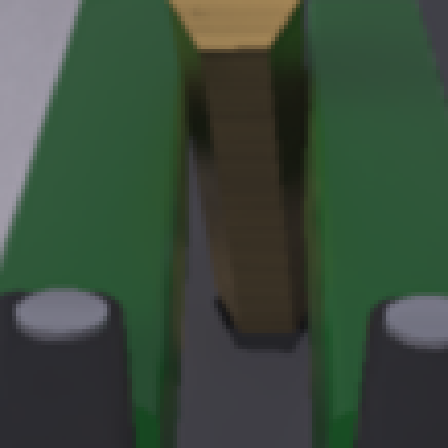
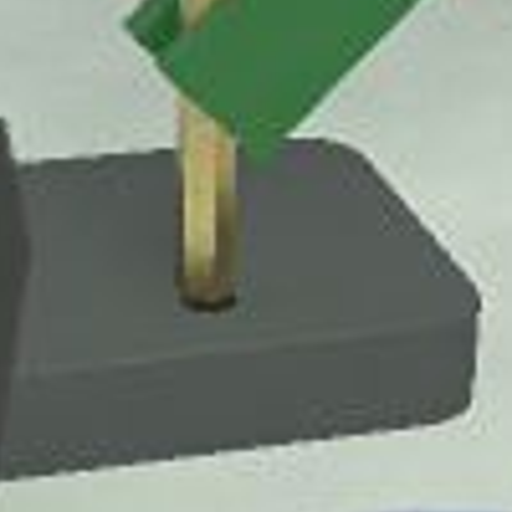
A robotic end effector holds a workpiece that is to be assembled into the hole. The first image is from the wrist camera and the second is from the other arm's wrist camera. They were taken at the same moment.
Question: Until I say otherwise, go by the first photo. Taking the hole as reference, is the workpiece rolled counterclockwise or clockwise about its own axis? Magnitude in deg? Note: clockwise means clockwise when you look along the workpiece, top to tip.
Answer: counterclockwise, 2°

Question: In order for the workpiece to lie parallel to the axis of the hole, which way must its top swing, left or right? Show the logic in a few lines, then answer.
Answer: Tip at (267, 288)
50 mm back along its center line: (239, 34)
If it were straight, that would be at (275, 40)
The difference has a component of 36.9 px left
At about 16.01 px/mm, that's 36.9 / 16.01 = 2.3 mm
Its top leans asin(2.3 / 50) = 3° that way, so its tip points right
=> right

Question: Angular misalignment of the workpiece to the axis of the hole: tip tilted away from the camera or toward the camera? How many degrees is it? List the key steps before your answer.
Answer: If it were straight, the workpiece would be seen about 18° from end-on
It's seen about 18° from end-on
Its top leans 18 - 18 = 0°
=> 0°
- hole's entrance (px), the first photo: (267, 305)
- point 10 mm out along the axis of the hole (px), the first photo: (268, 265)
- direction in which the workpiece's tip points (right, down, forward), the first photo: [0.08, 0.48, 0.88]
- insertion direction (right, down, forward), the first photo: [0.03, 0.47, 0.88]
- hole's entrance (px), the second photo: (208, 300)
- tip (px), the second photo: (203, 287)
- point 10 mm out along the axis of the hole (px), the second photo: (209, 235)
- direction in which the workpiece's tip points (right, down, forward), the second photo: [-0.03, 0.86, 0.51]
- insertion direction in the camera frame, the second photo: [-0.02, 0.88, 0.47]
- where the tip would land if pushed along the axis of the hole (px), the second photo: (203, 301)
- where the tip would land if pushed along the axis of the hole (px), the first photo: (267, 296)

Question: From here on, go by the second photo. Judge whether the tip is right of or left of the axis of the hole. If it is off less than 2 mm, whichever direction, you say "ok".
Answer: ok
